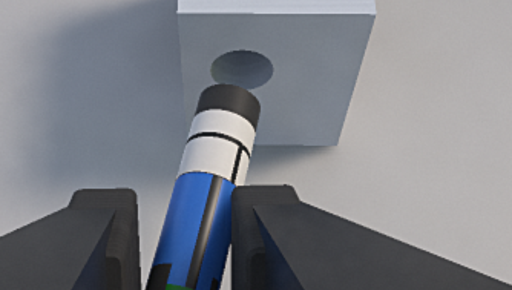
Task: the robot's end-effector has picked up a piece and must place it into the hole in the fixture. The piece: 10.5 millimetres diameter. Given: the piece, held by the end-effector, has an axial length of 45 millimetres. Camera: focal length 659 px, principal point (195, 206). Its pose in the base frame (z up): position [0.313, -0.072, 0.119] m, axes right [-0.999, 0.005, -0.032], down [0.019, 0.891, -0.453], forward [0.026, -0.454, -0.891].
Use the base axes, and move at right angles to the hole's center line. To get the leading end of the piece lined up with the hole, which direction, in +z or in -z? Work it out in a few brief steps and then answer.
Move right ≈ 1.9 mm, along [-1.00, 0.04, 0.02]
Move away from the camera ≈ 3.2 mm, along [-0.02, 0.00, -1.00]
z: 1.9 × 0.02 + 3.2 × -1.0 = -3.2 mm
So: -z

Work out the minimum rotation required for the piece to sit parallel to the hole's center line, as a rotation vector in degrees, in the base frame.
[-2, 0, 11]

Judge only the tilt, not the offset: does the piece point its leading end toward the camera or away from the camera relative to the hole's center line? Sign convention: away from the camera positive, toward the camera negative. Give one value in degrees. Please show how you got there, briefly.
If it were straight, the piece would be seen about 54° from end-on
It's seen about 53° from end-on
Its rear end leans 54 - 53 = 1° toward the camera, so its leading end points away from the camera
So: 1

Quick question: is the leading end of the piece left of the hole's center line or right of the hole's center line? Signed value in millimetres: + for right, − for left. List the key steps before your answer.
Leading end at (230, 102), hole at (241, 71)
Gap along the axis ≈ 9.2 mm
Pushed straight in, it lands at (231, 59)
Its miss has a component of 10.7 px left
Scale that way ≈ 5.68 px/mm
Offset = 10.7 / 5.68 = 1.9 mm
So: -1.9

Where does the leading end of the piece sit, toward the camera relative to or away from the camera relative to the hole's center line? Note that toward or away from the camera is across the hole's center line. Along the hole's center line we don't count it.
Toward

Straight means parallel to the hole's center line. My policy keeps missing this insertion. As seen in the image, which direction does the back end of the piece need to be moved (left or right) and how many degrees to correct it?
Right, 11 degrees

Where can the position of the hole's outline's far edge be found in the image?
(241, 90)

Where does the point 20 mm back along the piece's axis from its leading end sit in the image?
(204, 204)

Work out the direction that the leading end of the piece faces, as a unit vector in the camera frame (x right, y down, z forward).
[0.23, -0.86, 0.46]

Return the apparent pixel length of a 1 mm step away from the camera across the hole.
3.6
